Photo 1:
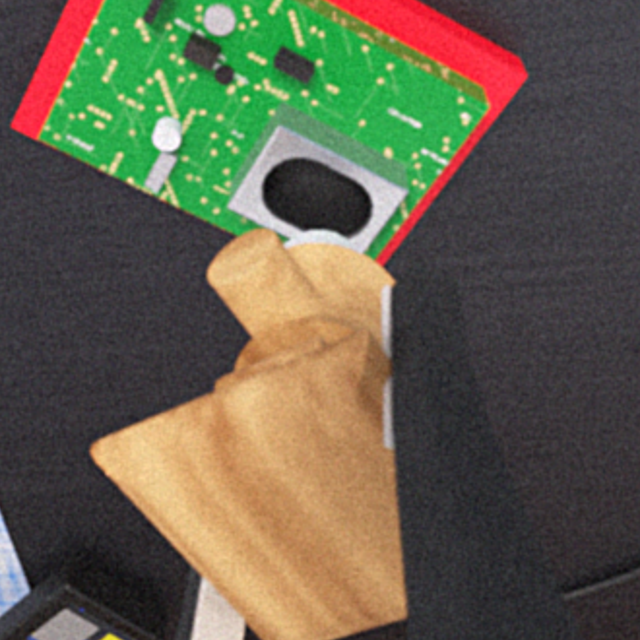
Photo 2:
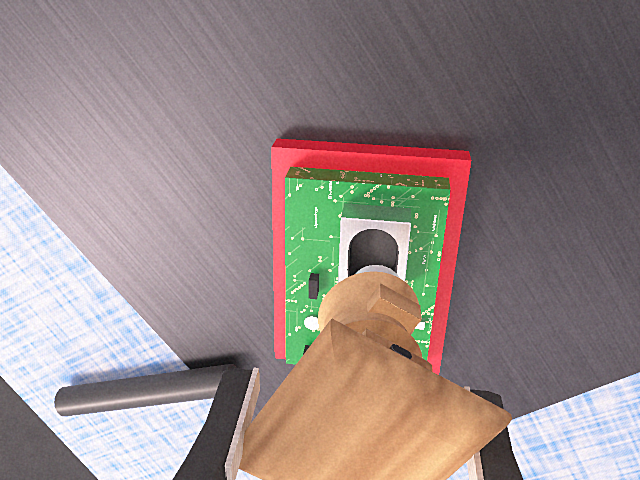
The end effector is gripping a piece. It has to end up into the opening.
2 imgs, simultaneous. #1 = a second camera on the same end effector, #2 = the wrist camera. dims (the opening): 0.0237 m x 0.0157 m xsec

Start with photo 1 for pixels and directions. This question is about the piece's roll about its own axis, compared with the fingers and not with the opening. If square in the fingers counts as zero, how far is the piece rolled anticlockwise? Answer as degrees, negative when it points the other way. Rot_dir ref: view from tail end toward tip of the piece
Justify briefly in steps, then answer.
Across its tip, its midline runs from (297, 292) to (364, 262)
Square in the fingers, that would run from (310, 304) to (350, 250)
So it's rolled about 29° clockwise
Final answer: -29
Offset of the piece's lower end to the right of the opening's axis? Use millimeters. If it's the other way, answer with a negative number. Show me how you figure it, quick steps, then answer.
Tip at (330, 278), opening at (317, 200)
Gap along the axis ≈ 25.1 mm
Pushed straight in, it lands at (329, 207)
Its miss has a component of 12.3 px to the right
Scale that way ≈ 4.77 px/mm
Offset = 12.3 / 4.77 = 2.6 mm
Final answer: 2.6
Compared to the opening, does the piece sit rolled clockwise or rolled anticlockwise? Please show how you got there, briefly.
Across its tip, its midline runs from (297, 292) to (364, 262)
Matched to the opening, that would run from (310, 304) to (350, 250)
So it's rolled about 29° clockwise
Final answer: Clockwise
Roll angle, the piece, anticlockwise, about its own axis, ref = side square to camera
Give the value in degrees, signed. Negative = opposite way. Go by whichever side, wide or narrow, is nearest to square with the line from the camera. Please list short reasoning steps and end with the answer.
Across its tip, its midline runs from (297, 292) to (364, 262)
Square to the camera, that would run from (291, 275) to (369, 280)
So it's rolled about 33° anticlockwise
Final answer: 33
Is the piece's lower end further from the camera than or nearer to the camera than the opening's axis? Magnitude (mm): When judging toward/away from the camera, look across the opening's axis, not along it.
Further, 1.7 mm
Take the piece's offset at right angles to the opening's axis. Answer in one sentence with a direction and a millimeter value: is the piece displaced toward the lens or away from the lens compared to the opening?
It is displaced 1.7 mm away from the lens.
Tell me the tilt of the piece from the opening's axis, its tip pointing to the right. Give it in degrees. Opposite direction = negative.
3
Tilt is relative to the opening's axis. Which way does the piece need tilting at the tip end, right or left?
Left
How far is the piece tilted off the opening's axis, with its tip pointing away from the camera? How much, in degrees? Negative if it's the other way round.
0
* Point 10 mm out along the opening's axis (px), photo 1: (316, 226)
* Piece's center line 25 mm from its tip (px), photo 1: (325, 367)
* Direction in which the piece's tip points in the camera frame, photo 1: [0.11, -0.50, 0.86]
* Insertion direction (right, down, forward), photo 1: [0.06, -0.50, 0.87]
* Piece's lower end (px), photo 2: (369, 294)
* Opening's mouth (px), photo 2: (372, 261)
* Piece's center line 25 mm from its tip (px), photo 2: (365, 350)
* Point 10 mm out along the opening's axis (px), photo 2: (370, 277)
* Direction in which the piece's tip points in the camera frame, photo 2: [0.11, -0.50, 0.86]
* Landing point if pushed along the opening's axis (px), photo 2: (373, 253)
